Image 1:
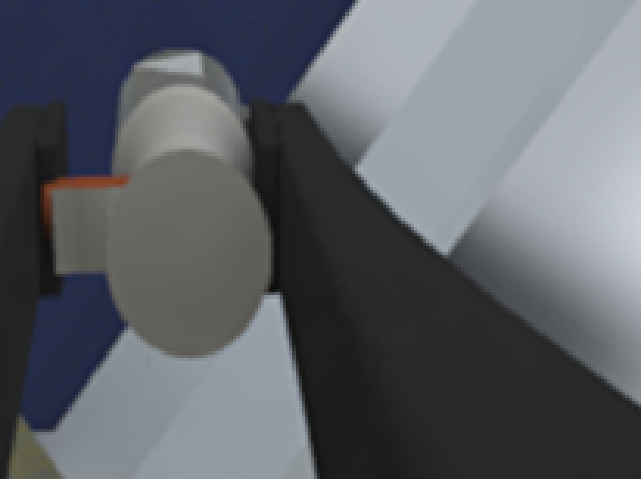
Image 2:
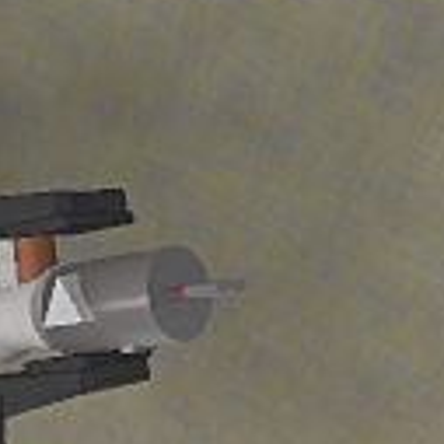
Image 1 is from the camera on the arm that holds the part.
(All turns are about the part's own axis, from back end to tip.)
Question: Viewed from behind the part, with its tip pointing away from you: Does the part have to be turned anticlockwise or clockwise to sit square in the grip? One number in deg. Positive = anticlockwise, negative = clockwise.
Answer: -1
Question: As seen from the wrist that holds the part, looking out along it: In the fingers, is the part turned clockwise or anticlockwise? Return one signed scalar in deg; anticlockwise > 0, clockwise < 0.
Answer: 1
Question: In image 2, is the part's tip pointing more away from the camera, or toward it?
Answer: toward
